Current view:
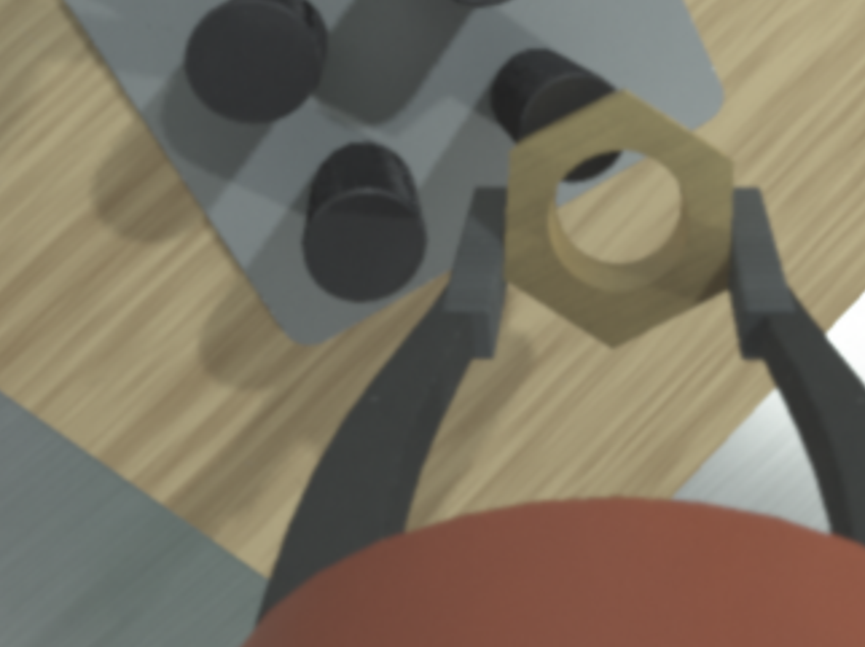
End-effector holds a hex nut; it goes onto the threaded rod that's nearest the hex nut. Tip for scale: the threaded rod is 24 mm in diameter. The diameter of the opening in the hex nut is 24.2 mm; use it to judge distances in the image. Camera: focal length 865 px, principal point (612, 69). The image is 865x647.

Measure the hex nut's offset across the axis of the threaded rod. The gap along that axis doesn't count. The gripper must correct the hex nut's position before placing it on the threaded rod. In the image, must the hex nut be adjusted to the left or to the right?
To the left
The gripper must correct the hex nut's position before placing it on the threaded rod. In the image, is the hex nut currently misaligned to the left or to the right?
To the right
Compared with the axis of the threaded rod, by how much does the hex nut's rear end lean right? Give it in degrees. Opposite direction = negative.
-16.6
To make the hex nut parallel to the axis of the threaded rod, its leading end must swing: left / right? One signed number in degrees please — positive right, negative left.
-16.6
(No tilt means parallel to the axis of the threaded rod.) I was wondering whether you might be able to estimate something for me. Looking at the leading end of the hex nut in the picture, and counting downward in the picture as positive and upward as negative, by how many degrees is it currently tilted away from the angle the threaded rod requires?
+8.0°
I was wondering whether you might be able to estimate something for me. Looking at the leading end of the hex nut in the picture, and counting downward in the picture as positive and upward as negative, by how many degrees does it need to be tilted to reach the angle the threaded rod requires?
-8.0°
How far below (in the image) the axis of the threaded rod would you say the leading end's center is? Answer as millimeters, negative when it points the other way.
+12.4
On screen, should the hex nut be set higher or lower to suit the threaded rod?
higher
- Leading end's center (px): (618, 201)
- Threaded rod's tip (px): (577, 129)
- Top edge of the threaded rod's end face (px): (576, 76)
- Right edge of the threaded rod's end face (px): (628, 125)
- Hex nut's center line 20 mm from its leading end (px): (618, 220)
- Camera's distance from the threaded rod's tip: 17.6 cm
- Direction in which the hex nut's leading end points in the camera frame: [0.01, -0.01, 1.00]
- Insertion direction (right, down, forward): [-0.28, -0.15, 0.95]
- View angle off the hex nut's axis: 9.4°
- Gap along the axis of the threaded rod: 10.7 mm
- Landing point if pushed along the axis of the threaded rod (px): (603, 186)
